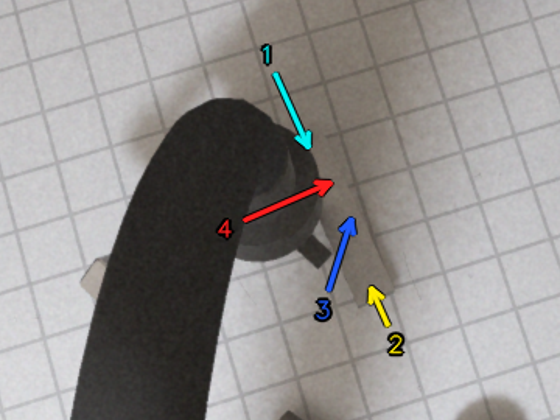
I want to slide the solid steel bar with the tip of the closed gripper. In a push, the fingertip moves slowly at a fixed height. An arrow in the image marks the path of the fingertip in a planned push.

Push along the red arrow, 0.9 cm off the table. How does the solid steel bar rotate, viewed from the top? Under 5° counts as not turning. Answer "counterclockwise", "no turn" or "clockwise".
clockwise

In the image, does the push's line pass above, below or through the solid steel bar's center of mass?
Above it

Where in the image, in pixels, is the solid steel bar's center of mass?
[338, 214]

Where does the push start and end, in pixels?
From [245, 219] to [329, 183]
